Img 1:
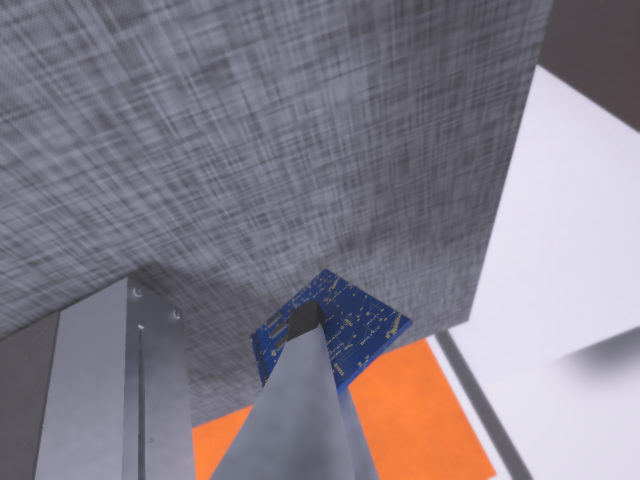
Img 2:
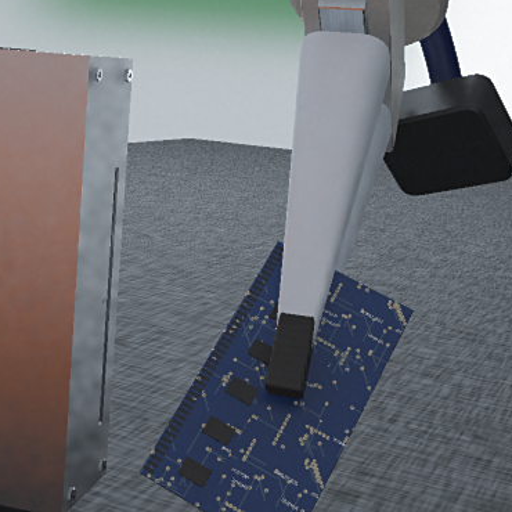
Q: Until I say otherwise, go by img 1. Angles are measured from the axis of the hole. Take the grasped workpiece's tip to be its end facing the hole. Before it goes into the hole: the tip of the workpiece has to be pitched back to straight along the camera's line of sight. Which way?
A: Away from the lens
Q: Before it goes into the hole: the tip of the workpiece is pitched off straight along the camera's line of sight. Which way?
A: Toward the lens
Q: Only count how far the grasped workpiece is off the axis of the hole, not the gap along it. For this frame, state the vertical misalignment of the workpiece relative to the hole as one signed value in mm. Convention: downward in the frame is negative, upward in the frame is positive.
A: +2.2 mm
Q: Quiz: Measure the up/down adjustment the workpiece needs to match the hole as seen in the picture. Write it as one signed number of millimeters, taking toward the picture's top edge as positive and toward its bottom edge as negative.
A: -2.2 mm
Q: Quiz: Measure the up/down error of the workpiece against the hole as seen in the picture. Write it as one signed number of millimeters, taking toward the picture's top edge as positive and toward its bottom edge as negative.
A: +2.2 mm
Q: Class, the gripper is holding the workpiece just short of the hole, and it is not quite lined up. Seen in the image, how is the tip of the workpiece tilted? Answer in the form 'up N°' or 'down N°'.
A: down 18°
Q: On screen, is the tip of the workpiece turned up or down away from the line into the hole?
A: down
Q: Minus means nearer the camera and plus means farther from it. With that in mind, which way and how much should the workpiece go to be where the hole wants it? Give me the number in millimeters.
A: -15.6 mm
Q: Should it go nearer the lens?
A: Yes
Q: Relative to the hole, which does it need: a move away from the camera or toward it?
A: toward
